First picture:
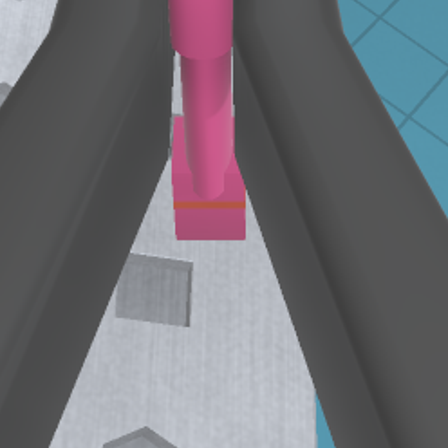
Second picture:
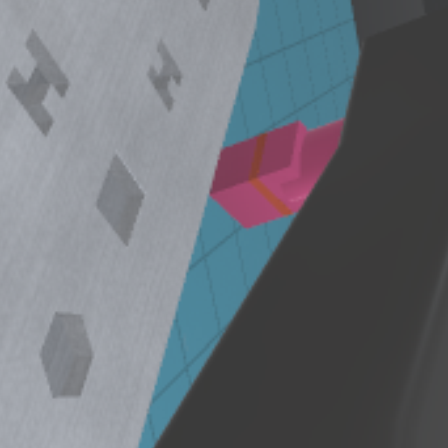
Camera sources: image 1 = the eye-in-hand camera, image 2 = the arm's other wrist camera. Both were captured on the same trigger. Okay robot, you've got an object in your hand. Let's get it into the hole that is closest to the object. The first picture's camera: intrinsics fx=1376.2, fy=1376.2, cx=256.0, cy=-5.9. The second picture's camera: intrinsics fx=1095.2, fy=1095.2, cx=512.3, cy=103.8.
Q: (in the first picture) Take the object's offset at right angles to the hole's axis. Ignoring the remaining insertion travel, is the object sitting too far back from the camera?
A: Yes.
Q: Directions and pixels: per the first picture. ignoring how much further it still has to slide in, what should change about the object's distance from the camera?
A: make it closer
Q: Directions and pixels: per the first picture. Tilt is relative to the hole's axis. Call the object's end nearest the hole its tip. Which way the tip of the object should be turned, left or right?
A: It should be turned to the left.
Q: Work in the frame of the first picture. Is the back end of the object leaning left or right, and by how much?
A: Left, 15°
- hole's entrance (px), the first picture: (154, 288)
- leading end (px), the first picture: (211, 212)
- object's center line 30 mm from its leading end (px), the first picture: (204, 34)
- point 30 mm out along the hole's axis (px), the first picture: (214, 140)
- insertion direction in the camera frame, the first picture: [-0.26, 0.66, 0.70]
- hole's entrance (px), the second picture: (122, 199)
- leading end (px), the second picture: (232, 189)
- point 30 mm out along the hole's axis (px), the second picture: (345, 174)
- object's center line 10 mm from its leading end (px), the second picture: (295, 167)
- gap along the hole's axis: 12.9 mm
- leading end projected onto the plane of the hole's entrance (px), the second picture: (140, 199)
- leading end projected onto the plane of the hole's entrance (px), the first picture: (186, 271)
